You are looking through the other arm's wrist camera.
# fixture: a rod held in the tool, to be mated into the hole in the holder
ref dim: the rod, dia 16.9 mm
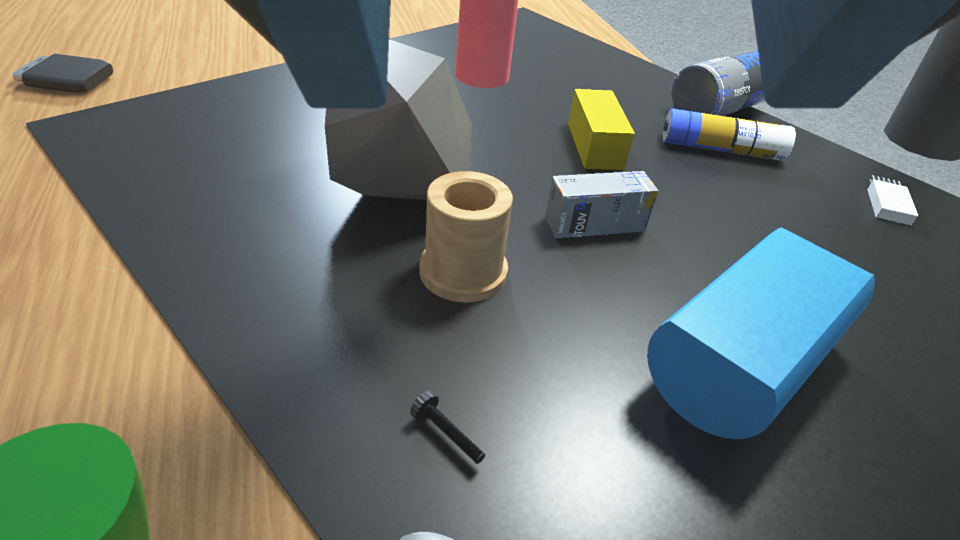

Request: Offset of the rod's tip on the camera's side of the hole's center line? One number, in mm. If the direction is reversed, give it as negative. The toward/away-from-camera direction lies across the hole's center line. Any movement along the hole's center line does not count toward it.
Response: -0.6

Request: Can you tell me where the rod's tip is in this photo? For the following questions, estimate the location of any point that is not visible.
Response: [482, 76]

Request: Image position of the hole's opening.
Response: [470, 193]

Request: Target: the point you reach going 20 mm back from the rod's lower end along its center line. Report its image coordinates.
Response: [488, 10]

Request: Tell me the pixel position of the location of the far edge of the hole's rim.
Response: [471, 179]

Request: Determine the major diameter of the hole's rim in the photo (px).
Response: 52 px

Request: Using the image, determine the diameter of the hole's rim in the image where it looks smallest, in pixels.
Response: 29 px

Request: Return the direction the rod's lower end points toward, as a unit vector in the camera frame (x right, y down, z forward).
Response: [-0.08, 0.75, 0.66]

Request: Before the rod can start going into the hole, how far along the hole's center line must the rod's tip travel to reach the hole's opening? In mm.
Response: 44.1 mm

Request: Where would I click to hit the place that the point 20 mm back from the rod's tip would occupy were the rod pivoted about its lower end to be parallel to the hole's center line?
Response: [488, 10]

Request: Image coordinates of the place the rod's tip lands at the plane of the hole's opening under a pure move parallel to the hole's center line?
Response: [471, 193]
